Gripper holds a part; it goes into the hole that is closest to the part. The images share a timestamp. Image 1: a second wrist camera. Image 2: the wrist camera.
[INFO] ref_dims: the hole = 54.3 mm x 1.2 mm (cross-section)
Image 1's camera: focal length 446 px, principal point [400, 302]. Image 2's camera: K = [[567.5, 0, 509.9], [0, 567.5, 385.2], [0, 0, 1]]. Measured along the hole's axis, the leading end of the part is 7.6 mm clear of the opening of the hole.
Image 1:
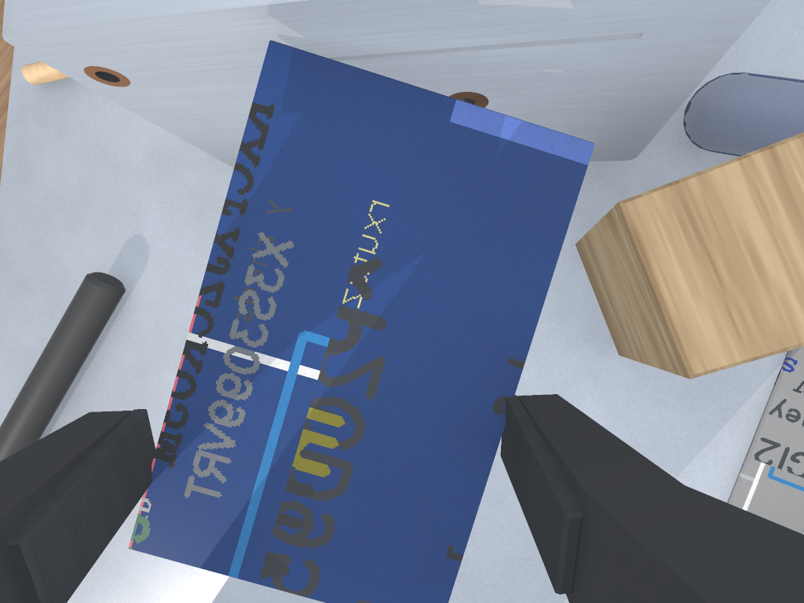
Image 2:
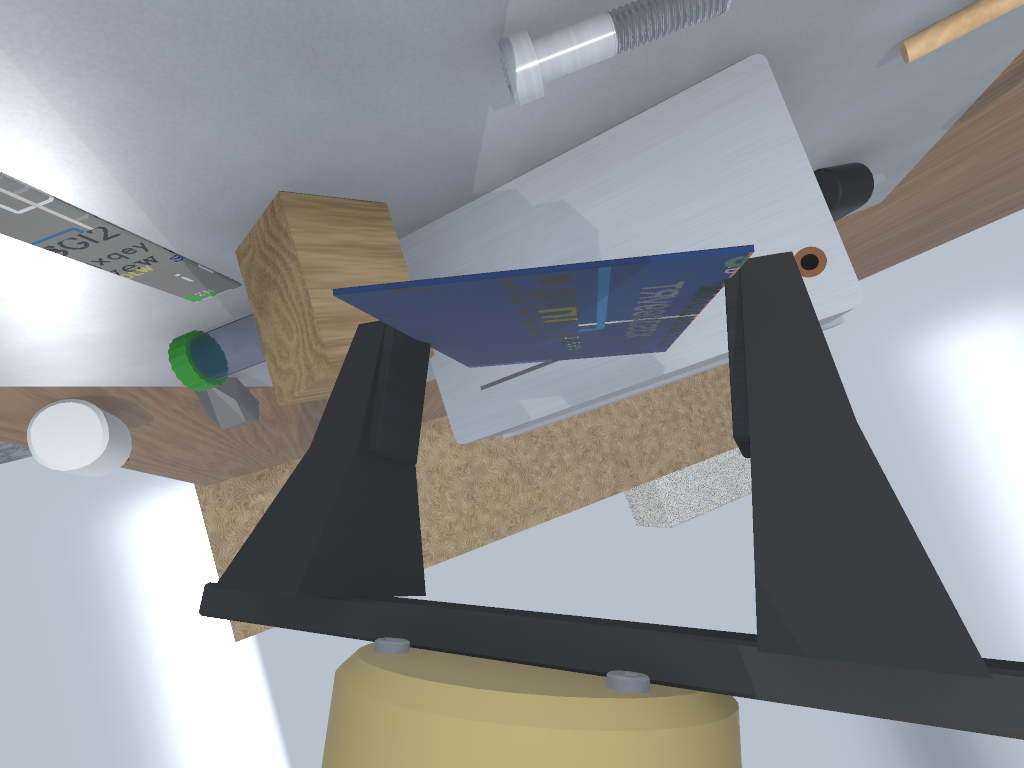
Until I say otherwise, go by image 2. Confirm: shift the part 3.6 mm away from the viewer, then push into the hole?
No. Tilt the part's tail end 7° toward the bottom of the picture and 12° away from the viewer, pivoting on its tip. Roll it 15° anticlockwise, as seen from its tail end. Then make that move, and slide it straight in.
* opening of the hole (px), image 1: [457, 49]
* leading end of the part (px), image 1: [434, 92]
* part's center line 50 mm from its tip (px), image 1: [345, 389]
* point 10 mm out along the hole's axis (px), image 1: [454, 111]
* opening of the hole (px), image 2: [560, 357]
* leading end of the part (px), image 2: [565, 358]
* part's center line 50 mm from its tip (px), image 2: [552, 324]
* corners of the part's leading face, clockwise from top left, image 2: [474, 364], [659, 349], [660, 352], [474, 367]
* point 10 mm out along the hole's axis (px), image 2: [550, 356]
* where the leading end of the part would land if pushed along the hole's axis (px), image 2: [572, 359]
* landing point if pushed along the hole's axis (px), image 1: [437, 45]
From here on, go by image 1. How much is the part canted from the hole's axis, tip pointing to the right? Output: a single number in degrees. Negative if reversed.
+14
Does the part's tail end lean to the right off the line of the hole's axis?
no
